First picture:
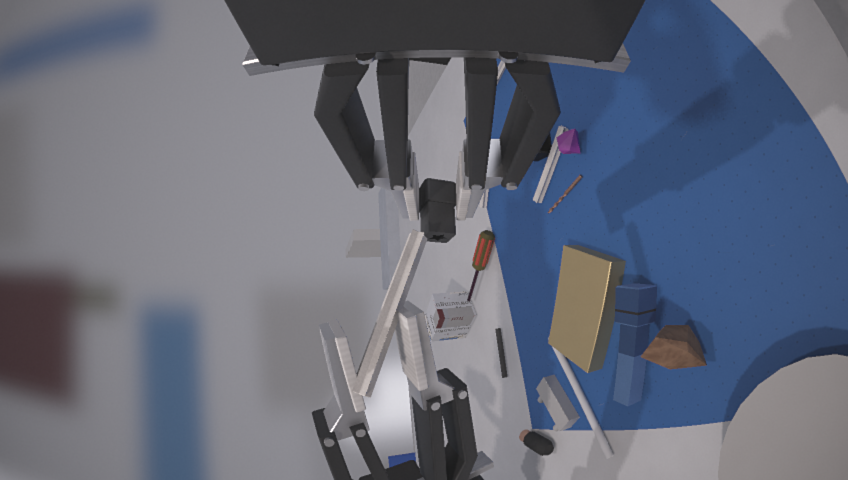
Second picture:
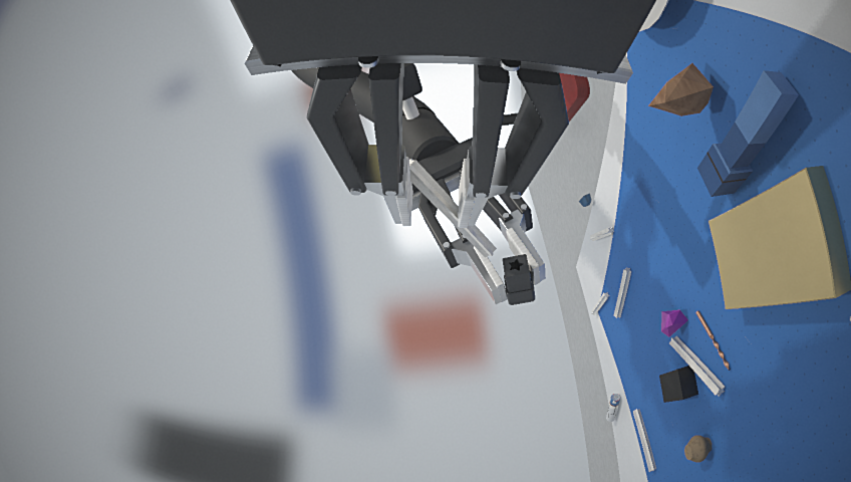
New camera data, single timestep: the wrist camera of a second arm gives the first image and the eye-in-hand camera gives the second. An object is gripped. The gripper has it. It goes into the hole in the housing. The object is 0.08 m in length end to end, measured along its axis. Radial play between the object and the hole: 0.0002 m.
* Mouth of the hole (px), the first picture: (438, 237)
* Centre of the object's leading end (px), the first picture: (418, 234)
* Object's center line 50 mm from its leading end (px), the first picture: (383, 330)
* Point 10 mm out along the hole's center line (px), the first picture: (438, 255)
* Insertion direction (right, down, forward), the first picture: [-0.02, -0.94, 0.34]
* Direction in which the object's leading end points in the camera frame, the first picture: [0.30, -0.85, 0.43]
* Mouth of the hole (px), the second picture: (515, 265)
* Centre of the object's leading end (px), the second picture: (490, 251)
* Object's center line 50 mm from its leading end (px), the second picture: (443, 201)
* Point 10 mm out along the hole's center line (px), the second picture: (513, 254)
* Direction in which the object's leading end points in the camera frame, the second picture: [0.61, 0.56, 0.56]
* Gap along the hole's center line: 3.6 mm
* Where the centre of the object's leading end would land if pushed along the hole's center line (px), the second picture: (491, 255)
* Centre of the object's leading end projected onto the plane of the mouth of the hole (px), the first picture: (418, 227)
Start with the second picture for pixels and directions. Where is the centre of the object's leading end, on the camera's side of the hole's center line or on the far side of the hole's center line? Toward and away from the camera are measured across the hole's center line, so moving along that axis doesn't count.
Far side
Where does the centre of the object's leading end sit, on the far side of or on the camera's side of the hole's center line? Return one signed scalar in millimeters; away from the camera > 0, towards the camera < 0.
12.0
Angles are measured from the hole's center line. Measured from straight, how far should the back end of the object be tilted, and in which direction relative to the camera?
2°, toward the camera
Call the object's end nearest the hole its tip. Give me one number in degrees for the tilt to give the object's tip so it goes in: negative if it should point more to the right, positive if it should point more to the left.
+20°
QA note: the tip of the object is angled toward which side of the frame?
Right
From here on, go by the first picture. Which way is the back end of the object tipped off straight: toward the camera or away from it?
The back end is tipped toward the camera.
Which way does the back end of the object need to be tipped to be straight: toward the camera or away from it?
The back end needs to be tipped away from the camera.
